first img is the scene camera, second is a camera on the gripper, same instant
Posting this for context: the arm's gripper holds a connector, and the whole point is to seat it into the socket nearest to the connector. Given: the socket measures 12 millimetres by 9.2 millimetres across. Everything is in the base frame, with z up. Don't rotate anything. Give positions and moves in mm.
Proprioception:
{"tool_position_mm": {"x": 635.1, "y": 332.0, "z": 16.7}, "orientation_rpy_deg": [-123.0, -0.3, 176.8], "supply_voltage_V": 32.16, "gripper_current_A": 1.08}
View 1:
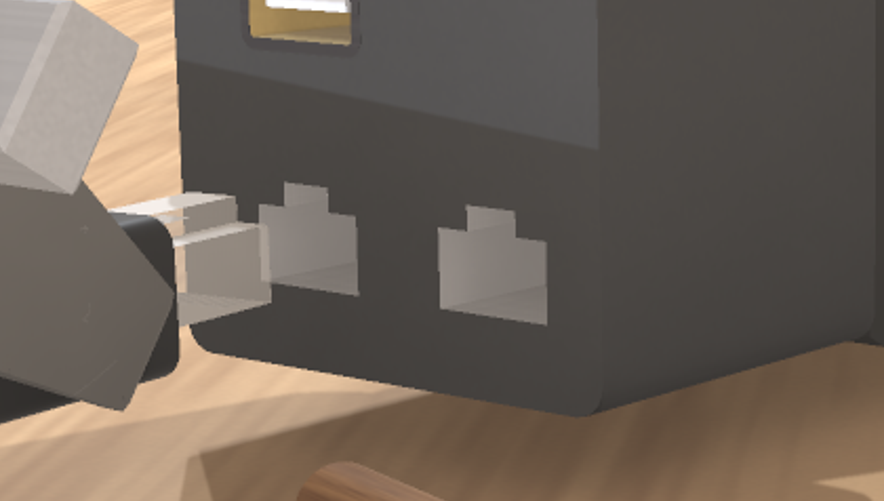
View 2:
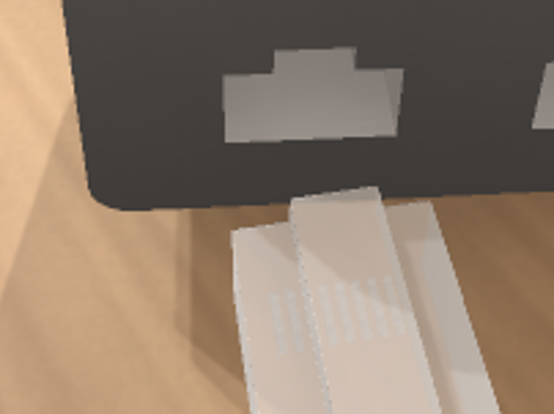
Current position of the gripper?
{"x": 635.1, "y": 332.0, "z": 16.7}
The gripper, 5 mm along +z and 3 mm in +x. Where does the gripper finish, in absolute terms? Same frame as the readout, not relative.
{"x": 638.1, "y": 332.0, "z": 21.7}
